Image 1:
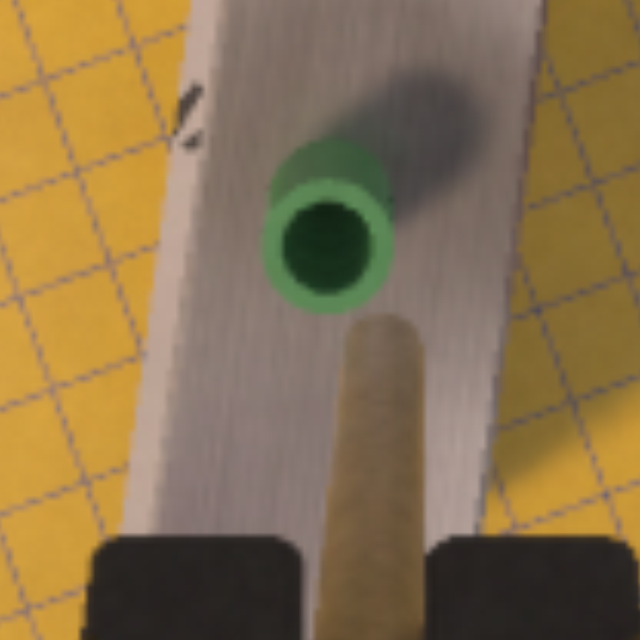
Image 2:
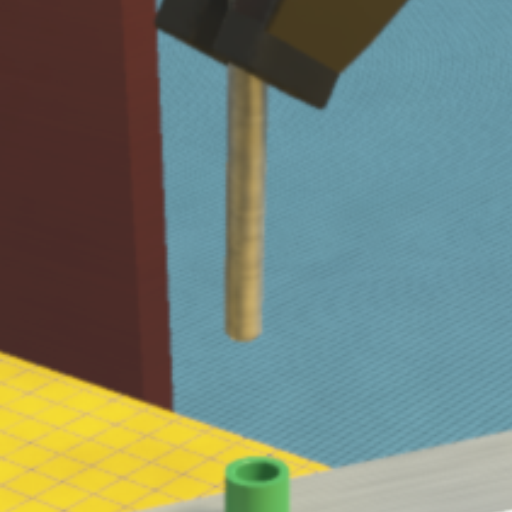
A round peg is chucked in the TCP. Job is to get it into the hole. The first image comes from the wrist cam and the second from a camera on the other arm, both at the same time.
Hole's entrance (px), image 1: (327,247)
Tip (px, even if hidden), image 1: (383,350)
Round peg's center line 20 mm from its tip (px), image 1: (375,504)
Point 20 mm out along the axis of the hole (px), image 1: (321,355)
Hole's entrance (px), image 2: (257,471)
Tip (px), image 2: (242,336)
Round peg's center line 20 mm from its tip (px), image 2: (245,188)
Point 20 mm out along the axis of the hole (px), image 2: (256,336)
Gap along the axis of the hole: 19 mm
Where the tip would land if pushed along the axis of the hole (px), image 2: (244,460)
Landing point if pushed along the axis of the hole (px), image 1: (380,249)
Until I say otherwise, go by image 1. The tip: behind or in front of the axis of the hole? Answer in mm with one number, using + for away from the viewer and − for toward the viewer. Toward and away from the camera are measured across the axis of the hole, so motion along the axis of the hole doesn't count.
0
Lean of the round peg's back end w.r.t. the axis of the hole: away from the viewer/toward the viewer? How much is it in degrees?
1° away
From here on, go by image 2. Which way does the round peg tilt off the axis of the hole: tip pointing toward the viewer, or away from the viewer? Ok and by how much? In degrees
1° away
